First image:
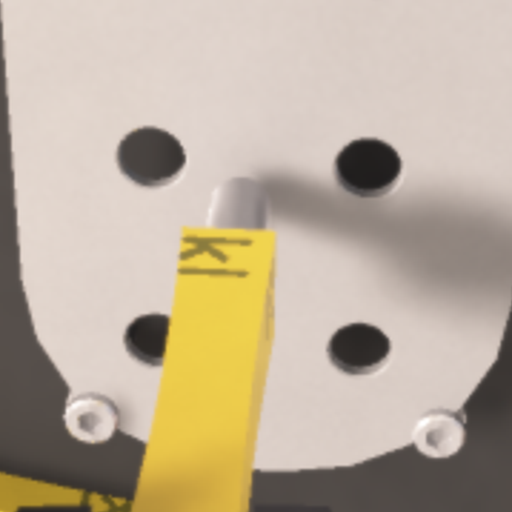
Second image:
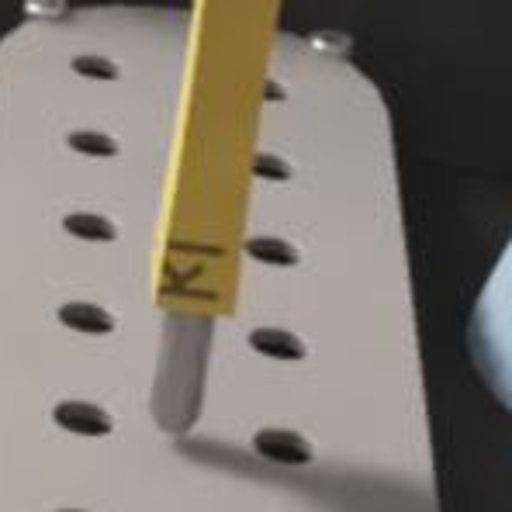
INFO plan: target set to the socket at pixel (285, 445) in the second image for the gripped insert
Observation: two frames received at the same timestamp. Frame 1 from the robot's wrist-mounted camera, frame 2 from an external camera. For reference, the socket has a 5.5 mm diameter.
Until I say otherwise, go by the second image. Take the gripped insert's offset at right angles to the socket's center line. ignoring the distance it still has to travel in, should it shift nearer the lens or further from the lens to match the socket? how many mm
further from the lens, 3.0 mm
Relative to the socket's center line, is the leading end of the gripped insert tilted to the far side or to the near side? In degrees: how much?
0°
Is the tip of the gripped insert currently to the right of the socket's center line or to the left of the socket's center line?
Left
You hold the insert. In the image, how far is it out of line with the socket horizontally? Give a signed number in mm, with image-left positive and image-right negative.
+10.1 mm
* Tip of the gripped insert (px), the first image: (242, 194)
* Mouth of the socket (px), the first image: (369, 169)
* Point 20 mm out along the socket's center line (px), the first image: (364, 296)
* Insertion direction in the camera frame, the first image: [0.00, -0.61, 0.79]
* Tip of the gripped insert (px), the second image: (172, 423)
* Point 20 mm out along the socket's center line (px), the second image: (319, 250)
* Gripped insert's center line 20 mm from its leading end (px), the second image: (202, 226)
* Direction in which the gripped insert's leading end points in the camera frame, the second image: [-0.07, 0.92, 0.38]
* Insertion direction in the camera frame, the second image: [-0.08, 0.92, 0.39]
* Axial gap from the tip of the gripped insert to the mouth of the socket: 1.8 mm
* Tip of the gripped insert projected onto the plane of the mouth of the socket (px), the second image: (169, 440)
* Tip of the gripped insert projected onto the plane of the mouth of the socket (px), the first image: (243, 184)
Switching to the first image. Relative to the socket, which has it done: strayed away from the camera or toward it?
away
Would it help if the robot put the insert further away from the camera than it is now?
No
